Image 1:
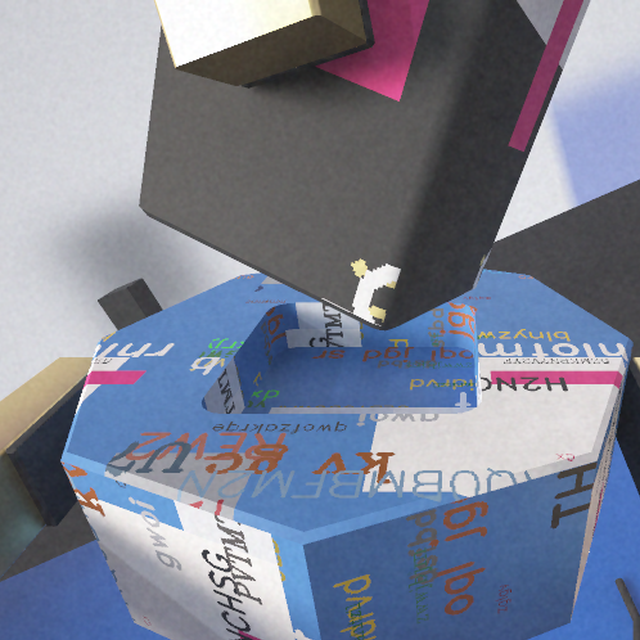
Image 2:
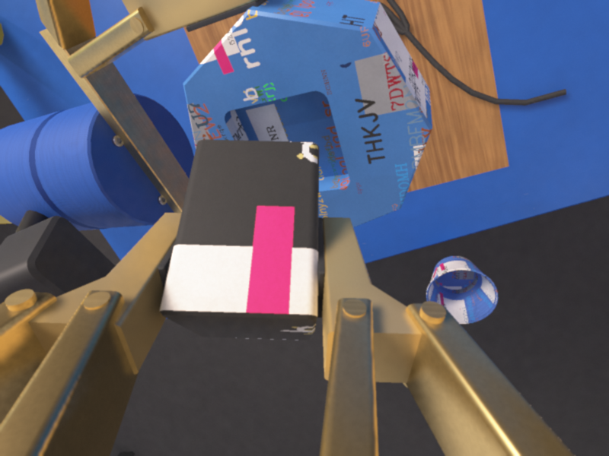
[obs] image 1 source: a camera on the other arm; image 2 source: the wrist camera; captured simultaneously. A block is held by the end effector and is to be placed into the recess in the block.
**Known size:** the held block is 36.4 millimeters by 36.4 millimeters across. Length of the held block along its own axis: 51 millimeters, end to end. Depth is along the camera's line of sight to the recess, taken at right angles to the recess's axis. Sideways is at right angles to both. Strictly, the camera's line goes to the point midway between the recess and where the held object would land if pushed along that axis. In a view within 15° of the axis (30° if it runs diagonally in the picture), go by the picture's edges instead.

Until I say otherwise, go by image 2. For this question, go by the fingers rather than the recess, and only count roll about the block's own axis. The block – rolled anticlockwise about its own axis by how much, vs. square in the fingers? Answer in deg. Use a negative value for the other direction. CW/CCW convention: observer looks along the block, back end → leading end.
0
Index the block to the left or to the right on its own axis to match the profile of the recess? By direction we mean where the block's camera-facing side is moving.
Left
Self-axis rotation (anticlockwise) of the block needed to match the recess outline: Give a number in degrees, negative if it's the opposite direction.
+21
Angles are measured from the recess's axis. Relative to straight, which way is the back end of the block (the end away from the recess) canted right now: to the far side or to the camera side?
Far side
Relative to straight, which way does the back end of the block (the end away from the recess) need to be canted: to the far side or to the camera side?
Camera side
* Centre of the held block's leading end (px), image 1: [331, 256]
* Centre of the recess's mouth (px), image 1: [358, 348]
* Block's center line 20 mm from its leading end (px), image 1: [371, 112]
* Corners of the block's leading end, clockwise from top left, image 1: [139, 212], [300, 208], [471, 289], [382, 333]
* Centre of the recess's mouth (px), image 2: [288, 151]
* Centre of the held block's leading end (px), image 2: [264, 175]
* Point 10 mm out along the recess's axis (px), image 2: [281, 167]
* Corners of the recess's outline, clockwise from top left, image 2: [220, 112], [324, 88], [351, 187], [262, 197]
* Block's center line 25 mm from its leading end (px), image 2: [257, 242]
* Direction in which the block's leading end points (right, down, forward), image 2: [0.03, -0.90, 0.44]
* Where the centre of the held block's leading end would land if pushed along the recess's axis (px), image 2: [277, 149]
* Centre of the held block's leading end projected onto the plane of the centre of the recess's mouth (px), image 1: [343, 359]
